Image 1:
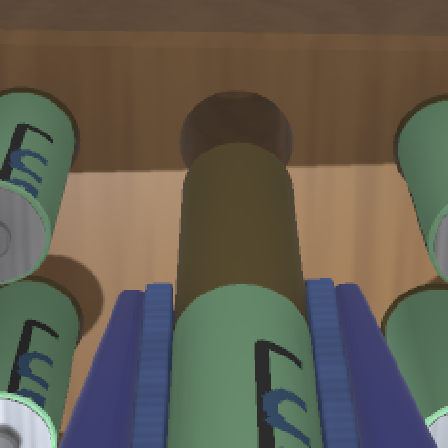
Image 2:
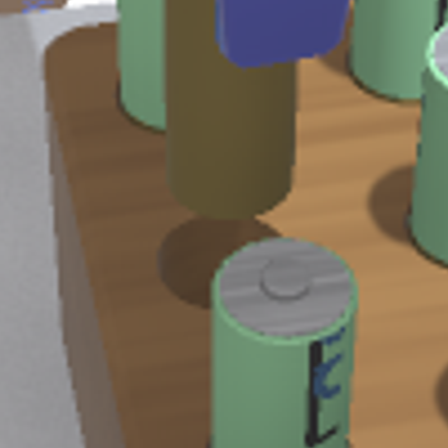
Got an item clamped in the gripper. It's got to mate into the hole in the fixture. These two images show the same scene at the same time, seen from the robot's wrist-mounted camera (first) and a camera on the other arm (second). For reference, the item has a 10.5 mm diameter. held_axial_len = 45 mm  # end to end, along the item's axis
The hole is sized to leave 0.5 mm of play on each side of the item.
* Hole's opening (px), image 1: (236, 142)
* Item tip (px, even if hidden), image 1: (237, 190)
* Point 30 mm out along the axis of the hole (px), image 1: (240, 306)
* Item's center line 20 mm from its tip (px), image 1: (240, 309)
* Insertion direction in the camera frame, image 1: [0.02, -0.31, 0.95]
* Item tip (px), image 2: (230, 178)
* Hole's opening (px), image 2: (224, 260)
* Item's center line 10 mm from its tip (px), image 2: (231, 87)
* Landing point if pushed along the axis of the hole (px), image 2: (229, 259)
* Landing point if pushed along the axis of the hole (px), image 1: (236, 146)
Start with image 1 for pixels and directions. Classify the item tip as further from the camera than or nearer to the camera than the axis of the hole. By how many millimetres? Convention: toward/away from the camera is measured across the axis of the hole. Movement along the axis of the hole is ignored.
0.4 mm further
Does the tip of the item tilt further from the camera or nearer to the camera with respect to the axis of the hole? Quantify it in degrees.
0 deg
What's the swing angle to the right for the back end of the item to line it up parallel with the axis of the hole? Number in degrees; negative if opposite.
0
